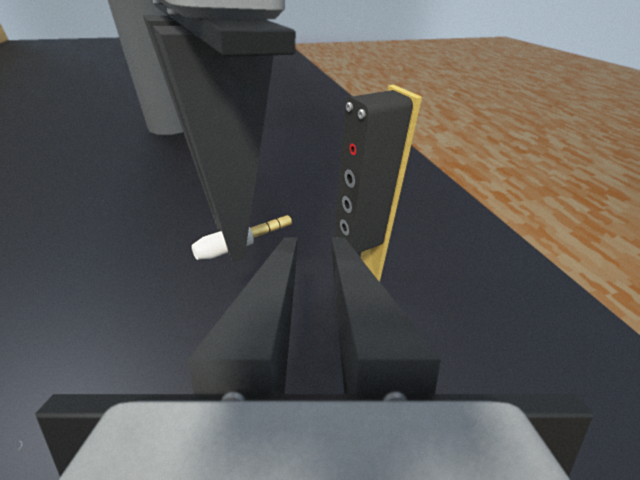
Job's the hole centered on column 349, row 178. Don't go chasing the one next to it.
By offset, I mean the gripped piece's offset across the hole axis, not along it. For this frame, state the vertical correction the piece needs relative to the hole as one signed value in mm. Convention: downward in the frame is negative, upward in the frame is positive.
+15.1 mm
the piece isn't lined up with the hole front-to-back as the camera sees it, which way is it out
back, away from the camera
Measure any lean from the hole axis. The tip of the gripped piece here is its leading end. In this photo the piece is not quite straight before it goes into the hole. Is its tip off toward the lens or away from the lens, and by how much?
Away from the lens, 10°
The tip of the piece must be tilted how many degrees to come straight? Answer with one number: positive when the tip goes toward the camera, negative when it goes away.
+10°
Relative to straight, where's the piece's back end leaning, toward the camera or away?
It's leaning toward the camera.
